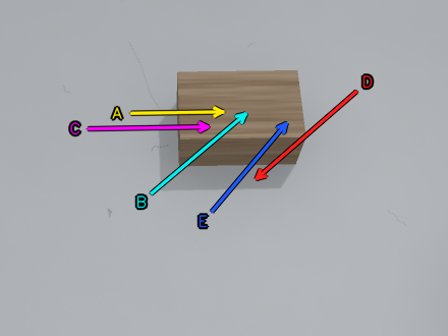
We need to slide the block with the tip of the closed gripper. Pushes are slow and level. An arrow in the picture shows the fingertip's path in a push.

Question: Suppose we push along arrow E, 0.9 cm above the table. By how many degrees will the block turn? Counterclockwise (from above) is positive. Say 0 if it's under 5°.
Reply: 30
